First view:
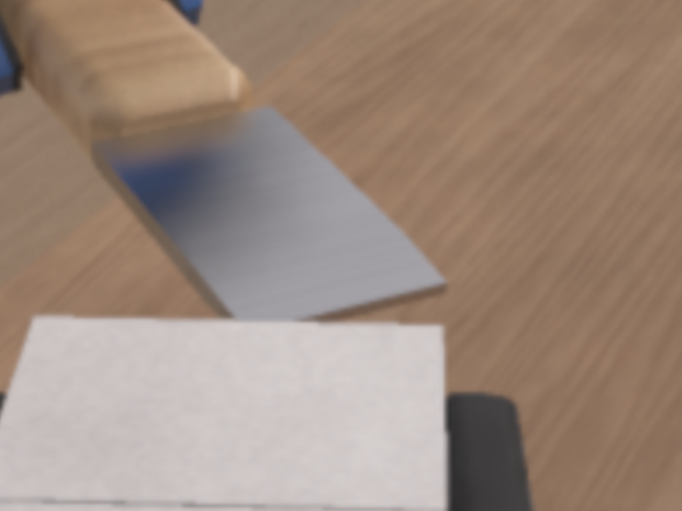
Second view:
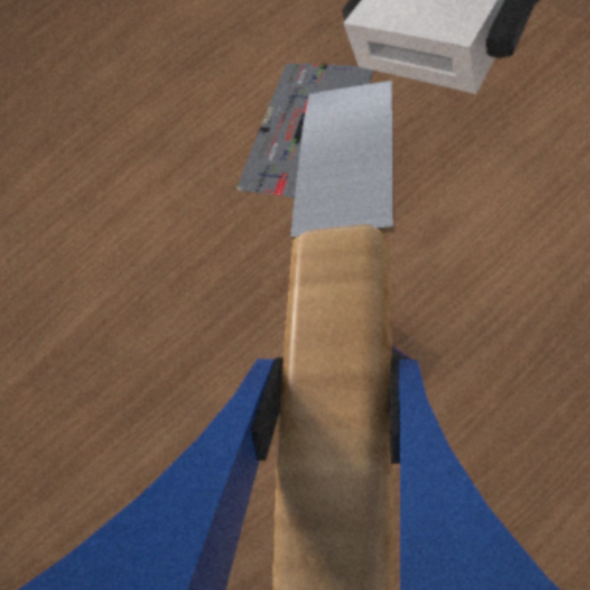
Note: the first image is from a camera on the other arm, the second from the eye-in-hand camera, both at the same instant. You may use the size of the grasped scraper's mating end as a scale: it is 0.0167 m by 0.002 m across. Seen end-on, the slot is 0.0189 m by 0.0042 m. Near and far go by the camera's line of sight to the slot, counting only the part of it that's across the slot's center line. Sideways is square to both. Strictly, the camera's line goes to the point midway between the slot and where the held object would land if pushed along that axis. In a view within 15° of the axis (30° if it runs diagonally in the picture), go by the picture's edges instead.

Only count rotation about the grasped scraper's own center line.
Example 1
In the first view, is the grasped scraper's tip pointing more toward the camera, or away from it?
toward
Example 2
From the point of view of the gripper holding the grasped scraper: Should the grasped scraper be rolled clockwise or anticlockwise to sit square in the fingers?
clockwise
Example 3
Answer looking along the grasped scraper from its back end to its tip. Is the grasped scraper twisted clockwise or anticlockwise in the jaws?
anticlockwise
